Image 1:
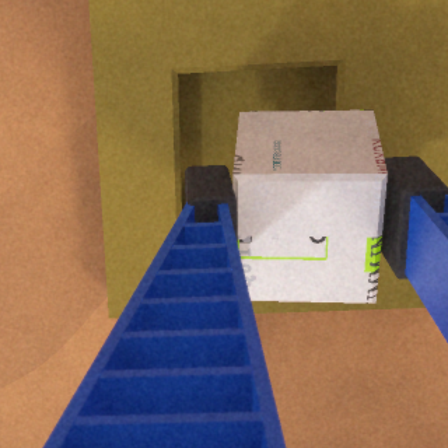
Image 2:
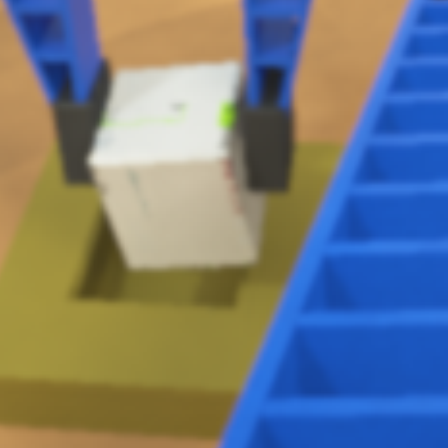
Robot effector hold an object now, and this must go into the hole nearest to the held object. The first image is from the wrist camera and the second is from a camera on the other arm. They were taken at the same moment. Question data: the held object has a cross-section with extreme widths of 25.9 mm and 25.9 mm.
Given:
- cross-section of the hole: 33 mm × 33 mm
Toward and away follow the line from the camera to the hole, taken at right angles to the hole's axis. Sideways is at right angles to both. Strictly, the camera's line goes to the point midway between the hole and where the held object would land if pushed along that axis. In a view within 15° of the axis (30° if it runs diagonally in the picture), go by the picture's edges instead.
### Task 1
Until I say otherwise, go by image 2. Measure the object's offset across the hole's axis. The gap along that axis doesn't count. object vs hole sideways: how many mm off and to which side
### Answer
7.7 mm, right

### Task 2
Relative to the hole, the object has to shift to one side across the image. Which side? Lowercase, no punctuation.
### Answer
left

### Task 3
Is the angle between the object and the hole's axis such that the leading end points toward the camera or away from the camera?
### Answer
Away

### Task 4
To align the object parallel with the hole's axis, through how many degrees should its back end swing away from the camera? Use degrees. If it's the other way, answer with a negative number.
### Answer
6

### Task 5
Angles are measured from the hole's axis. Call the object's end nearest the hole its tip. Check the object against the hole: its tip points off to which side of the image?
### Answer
Right

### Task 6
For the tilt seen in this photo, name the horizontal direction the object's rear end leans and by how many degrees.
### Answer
Left, 9°

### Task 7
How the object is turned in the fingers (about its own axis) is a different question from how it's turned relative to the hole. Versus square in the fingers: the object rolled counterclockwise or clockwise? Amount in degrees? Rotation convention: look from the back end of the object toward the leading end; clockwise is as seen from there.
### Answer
0 degrees

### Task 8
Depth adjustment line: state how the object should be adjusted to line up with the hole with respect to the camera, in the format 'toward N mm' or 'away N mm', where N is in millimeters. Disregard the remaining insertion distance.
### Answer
away 4.2 mm

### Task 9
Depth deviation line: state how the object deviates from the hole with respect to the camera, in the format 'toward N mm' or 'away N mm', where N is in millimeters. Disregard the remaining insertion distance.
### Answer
toward 4.2 mm

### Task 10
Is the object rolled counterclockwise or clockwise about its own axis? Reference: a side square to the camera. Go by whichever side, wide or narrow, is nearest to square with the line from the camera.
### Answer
Clockwise
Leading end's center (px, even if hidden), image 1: (303, 169)
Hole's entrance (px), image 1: (257, 148)
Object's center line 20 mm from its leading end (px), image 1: (305, 212)
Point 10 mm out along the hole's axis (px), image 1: (262, 161)
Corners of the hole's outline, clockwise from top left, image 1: (178, 75), (338, 66), (332, 218), (182, 224)
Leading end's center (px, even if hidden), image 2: (202, 220)
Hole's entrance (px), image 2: (168, 244)
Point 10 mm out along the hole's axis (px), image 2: (164, 209)
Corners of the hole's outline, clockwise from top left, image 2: (109, 192), (254, 198), (235, 303), (74, 295)
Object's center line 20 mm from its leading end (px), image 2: (180, 152)
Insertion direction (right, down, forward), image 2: [0.06, 0.82, 0.57]
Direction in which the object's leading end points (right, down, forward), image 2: [0.19, 0.73, 0.65]
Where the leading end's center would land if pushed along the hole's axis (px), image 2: (205, 253)
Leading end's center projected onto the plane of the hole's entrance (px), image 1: (296, 156)

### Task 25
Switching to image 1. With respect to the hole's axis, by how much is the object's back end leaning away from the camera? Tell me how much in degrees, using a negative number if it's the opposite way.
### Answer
4

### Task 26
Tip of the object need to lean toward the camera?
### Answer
No

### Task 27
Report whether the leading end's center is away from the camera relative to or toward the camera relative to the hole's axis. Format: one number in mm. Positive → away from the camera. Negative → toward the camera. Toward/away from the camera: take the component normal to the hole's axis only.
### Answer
5.5

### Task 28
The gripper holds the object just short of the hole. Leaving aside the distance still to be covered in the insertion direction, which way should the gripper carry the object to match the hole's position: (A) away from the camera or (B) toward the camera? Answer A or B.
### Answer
B
